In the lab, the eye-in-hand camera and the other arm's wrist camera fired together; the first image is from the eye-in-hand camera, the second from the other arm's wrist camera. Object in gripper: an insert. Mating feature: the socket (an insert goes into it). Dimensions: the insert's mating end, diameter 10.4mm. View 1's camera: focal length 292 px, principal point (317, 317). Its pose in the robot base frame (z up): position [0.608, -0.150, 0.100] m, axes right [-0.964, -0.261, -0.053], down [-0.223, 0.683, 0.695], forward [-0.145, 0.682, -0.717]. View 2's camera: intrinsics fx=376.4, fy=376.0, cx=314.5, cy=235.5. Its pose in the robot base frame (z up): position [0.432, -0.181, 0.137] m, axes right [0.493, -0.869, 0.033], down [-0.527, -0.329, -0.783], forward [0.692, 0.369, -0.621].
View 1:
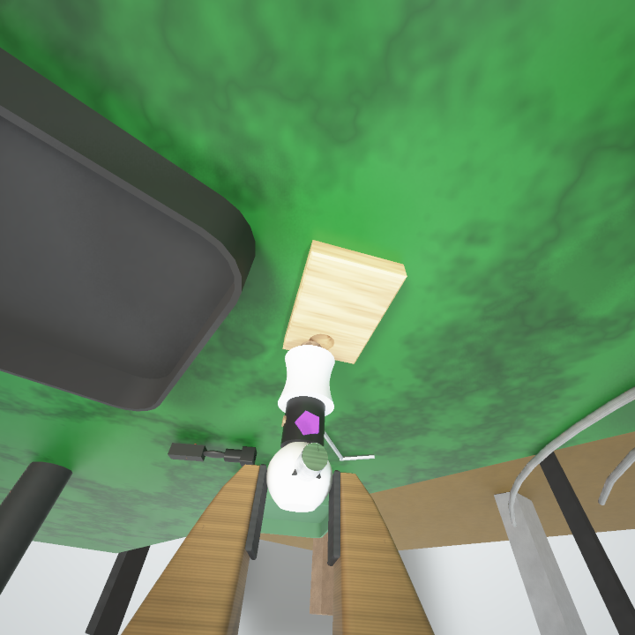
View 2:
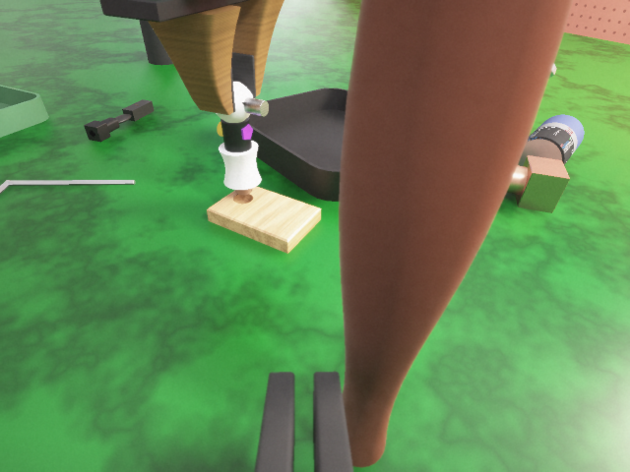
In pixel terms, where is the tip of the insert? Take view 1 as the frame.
(311, 347)

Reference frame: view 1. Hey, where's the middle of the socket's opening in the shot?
(321, 342)

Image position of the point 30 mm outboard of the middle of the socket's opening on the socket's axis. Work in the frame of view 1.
(318, 399)

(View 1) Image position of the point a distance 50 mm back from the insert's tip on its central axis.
(301, 459)

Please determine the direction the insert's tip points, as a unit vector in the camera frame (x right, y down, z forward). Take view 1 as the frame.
[0.05, -0.71, 0.70]

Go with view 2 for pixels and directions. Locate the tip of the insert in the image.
(244, 191)

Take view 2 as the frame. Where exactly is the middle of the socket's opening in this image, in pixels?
(243, 198)

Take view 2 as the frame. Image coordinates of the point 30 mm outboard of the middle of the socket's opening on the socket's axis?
(238, 153)

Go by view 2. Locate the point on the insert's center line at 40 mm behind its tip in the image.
(236, 129)

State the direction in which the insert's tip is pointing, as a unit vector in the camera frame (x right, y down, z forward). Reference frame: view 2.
[-0.01, 0.79, 0.62]

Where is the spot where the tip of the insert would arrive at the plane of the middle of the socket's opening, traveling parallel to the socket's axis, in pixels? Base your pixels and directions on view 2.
(244, 194)

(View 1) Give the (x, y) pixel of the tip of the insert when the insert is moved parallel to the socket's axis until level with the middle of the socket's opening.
(311, 344)

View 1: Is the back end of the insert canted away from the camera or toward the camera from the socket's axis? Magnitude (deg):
away, 2 deg

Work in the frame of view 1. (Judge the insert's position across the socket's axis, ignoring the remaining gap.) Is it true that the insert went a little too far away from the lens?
Yes

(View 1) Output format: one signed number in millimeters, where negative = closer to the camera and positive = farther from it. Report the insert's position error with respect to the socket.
1.6
